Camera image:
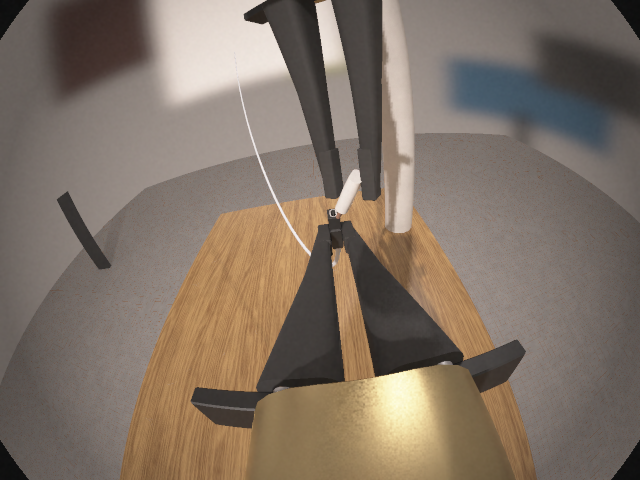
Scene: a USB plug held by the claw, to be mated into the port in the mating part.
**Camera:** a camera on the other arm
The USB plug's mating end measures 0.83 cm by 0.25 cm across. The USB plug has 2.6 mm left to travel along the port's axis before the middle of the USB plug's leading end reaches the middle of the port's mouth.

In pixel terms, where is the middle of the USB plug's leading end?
(339, 214)
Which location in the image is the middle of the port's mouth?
(333, 213)
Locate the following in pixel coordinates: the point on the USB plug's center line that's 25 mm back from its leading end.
(353, 183)
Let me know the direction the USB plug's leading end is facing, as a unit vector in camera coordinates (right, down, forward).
[-0.23, 0.57, 0.79]
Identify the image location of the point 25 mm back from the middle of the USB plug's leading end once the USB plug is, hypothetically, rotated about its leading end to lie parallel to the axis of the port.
(334, 174)
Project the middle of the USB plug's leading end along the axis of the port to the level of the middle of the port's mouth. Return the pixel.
(340, 218)
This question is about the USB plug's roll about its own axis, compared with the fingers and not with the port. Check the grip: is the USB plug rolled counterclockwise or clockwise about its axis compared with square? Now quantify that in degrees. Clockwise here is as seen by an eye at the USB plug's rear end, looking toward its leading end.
Hard to tell from this view: somewhere between 20° clockwise and 14° counterclockwise. I'd look again from closer, or from another side.
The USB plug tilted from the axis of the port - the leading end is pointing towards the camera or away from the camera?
Away
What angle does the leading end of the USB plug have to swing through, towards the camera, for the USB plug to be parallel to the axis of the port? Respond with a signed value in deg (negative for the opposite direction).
+22
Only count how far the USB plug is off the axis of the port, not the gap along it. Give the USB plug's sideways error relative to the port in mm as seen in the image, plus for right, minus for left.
+3.8 mm
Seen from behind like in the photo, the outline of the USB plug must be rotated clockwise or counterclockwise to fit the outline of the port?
counterclockwise
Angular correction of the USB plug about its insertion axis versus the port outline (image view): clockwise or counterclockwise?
counterclockwise
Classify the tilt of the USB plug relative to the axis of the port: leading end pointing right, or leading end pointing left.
Left
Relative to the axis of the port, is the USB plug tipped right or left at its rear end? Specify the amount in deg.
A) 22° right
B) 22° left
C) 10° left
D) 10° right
A
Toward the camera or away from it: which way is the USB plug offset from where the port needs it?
Toward
